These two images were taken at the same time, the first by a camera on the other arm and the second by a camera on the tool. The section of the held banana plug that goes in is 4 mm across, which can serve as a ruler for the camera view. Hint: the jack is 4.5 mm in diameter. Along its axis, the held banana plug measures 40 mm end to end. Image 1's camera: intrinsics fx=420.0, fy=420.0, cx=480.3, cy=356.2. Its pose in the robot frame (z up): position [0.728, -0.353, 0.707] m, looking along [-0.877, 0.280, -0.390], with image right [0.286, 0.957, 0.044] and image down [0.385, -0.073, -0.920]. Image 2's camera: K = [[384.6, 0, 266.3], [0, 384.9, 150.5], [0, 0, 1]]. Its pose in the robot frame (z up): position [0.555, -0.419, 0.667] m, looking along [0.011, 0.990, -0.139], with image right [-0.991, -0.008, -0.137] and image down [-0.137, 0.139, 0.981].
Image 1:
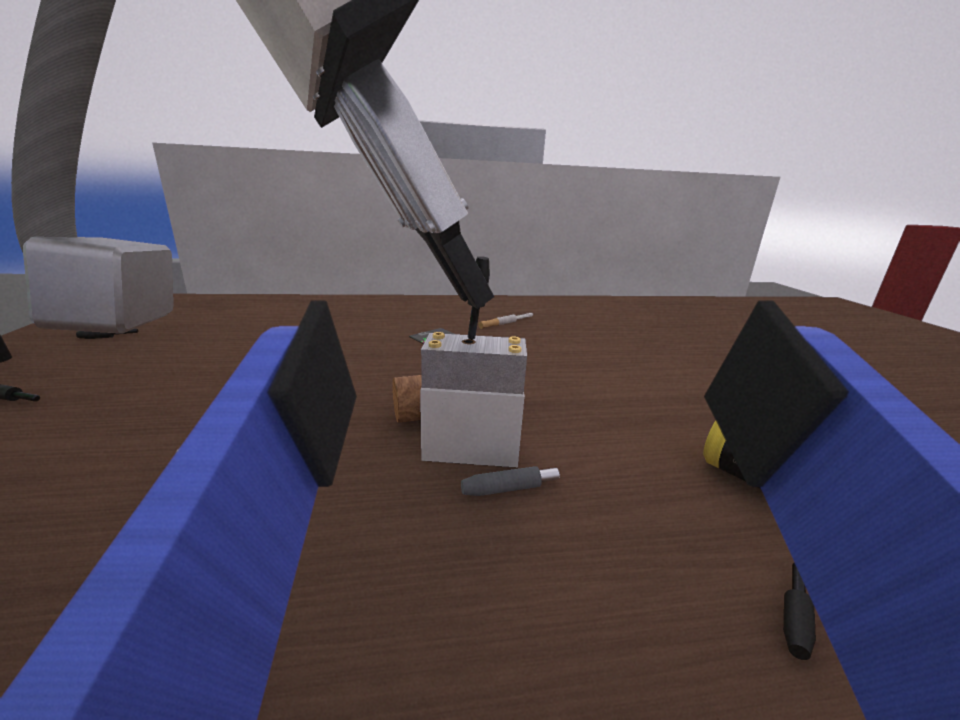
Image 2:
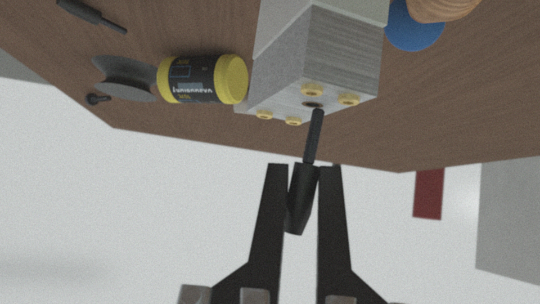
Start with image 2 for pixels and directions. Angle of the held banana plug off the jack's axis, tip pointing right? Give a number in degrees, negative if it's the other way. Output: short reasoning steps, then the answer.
Tip at [319, 109]
30 mm back along its center line: [299, 201]
If it were straight, that would be at [307, 203]
The difference has a component of 7.9 px left
At about 3.23 px/mm, that's 7.9 / 3.23 = 2.4 mm
Its back end leans asin(2.4 / 30) = 5° that way, so its tip points right
Answer: 5
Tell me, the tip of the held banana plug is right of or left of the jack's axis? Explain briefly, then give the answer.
Tip at [319, 109], jack at [312, 104]
Gap along the axis ≈ 0.6 mm
Pushed straight in, it lands at [319, 107]
Its miss has a component of 7.2 px right
Scale that way ≈ 3.17 px/mm
Offset = 7.2 / 3.17 = 2.3 mm
Answer: Right
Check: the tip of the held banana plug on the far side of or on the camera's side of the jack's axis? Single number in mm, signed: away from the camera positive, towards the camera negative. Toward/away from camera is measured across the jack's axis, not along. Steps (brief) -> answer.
Image 2: tip at [319, 109], jack at [312, 104]
Image 1: tip at [471, 338], jack at [468, 341]
Let g be the gap along the axis, d the offset away from image 2's camera, and s the offset to the right in image 2
s ≈ 2.3 mm
In image 2 it looks 1.2 mm out along the axis: 0.96 g + 0.27 d = 1.2
In image 1 it looks 1.2 mm across the axis (right is positive): 0.93 d - 0.37 s = 1.2
Solving: g = 0.6 mm, d = 2.2 mm
Answer: 2.2
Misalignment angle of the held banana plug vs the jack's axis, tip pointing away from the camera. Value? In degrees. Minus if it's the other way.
-4
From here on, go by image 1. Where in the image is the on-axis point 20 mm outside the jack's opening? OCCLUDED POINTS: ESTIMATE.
[470, 302]
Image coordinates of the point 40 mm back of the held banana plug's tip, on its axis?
[483, 258]
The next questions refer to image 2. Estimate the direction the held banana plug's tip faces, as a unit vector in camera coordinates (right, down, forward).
[0.21, -0.98, 0.06]
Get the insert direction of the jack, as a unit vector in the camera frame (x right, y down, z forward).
[0.14, -0.98, 0.14]
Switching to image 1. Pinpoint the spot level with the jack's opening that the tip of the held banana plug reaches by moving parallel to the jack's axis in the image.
[471, 339]
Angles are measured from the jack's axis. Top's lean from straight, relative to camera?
3° toward the camera.
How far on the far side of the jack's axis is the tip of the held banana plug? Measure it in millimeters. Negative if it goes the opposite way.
2.9
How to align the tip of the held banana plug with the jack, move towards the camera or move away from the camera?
Towards
